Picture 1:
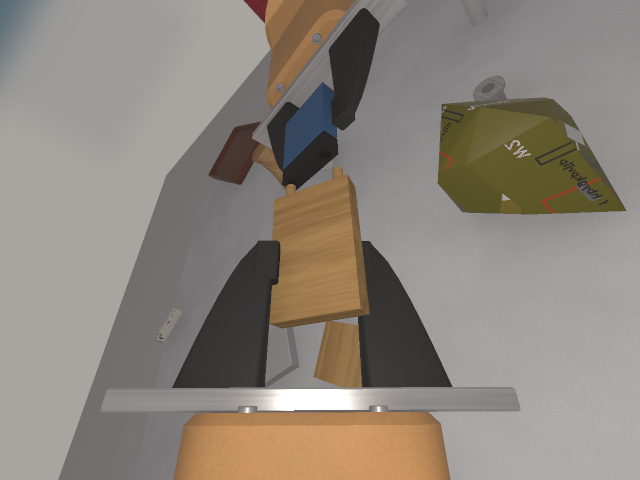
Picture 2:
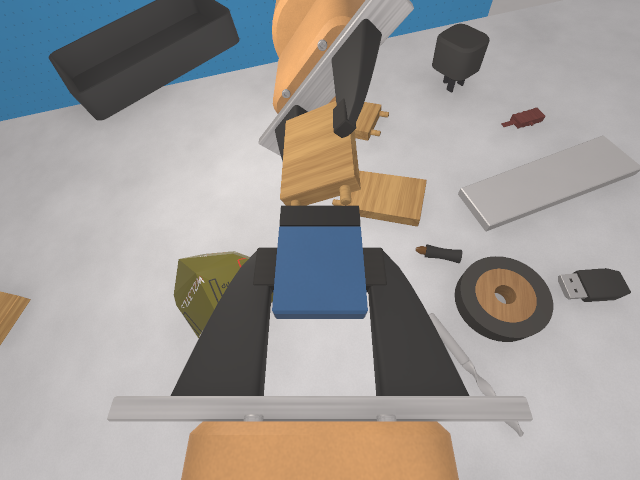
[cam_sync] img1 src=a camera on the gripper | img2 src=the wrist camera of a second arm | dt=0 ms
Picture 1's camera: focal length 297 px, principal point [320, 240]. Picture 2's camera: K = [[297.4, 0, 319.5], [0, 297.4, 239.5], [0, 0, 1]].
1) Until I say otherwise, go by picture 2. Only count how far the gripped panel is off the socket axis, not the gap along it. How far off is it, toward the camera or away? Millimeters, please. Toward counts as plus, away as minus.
-3 mm

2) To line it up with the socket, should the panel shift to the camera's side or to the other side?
the camera's side
